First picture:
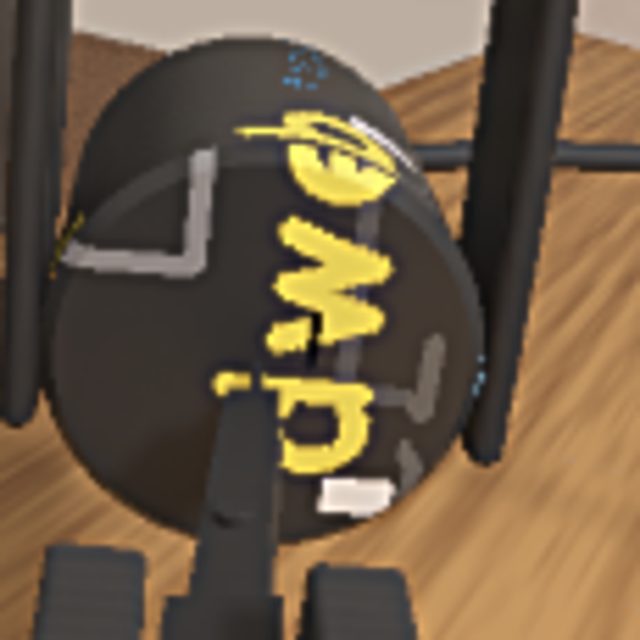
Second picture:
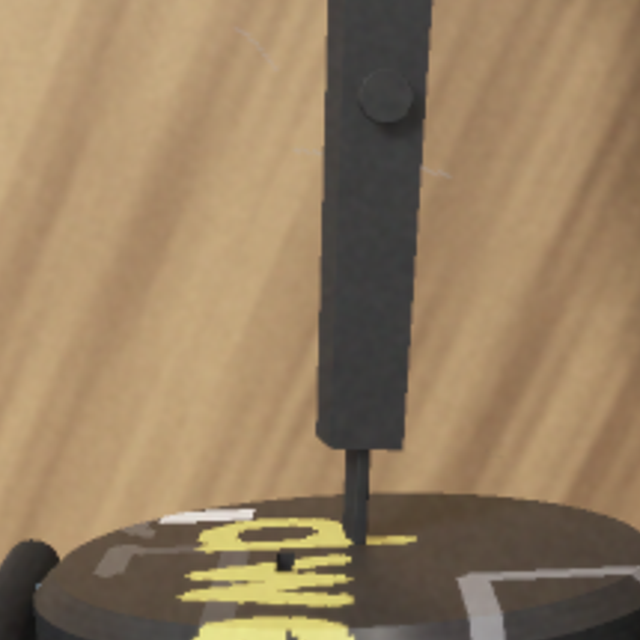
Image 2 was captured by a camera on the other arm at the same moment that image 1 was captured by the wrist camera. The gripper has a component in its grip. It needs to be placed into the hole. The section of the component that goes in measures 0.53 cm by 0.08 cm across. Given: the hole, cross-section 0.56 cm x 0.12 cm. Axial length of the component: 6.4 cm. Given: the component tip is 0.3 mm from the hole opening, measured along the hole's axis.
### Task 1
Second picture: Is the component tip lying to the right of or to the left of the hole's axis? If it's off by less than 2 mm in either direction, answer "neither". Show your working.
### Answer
Tip at (354, 538), hole at (285, 562)
Gap along the axis ≈ 0.3 mm
Pushed straight in, it lands at (354, 542)
Its miss has a component of 70.0 px right
Scale that way ≈ 15.55 px/mm
Offset = 70.0 / 15.55 = 4.5 mm
=> Right
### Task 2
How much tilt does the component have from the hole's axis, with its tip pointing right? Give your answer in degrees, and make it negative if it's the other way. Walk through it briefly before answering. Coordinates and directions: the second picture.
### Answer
Tip at (354, 538)
30 mm back along its center line: (375, 66)
If it were straight, that would be at (333, 64)
The difference has a component of 42.7 px right
At about 16.07 px/mm, that's 42.7 / 16.07 = 2.7 mm
Its rear end leans asin(2.7 / 30) = 5° that way, so its tip points left
=> -5
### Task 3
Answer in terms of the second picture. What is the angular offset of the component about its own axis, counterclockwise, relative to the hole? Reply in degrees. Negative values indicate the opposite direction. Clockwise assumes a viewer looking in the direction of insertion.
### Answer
8
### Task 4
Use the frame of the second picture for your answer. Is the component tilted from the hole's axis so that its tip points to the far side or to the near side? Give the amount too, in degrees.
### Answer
Near side, 2 degrees
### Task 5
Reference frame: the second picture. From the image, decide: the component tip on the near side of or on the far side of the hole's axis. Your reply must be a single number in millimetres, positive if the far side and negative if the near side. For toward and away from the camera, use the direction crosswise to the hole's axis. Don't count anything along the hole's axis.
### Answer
4.8
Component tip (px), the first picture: (259, 387)
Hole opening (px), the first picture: (313, 341)
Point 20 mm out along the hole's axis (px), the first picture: (331, 446)
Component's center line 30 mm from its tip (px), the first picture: (236, 578)
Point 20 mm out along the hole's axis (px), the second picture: (267, 238)
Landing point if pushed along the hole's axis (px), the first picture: (258, 385)
